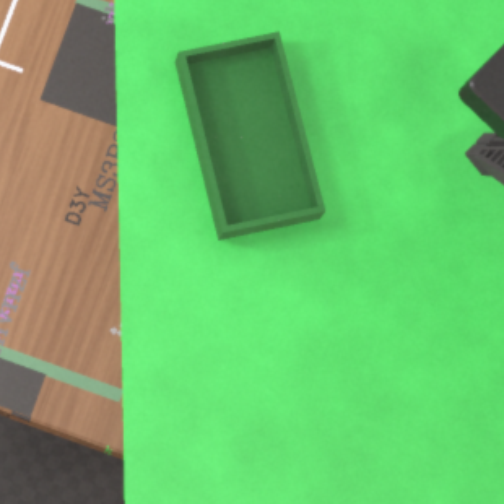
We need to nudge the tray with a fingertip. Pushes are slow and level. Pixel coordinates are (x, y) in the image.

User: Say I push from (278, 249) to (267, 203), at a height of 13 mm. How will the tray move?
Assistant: It slides along with almost no turn.
